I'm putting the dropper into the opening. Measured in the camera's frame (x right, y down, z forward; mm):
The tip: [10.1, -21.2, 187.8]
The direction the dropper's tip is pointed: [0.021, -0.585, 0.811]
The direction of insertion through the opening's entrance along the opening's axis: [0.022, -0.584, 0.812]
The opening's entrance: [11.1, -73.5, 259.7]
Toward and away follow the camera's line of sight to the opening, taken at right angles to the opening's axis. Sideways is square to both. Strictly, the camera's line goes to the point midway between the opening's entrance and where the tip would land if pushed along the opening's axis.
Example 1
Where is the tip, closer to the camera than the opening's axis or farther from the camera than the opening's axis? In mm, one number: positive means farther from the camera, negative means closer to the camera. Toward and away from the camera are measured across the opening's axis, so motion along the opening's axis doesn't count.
0

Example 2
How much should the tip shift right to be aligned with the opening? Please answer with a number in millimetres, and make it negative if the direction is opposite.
-1

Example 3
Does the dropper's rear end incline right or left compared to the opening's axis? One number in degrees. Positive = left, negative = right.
-0.1
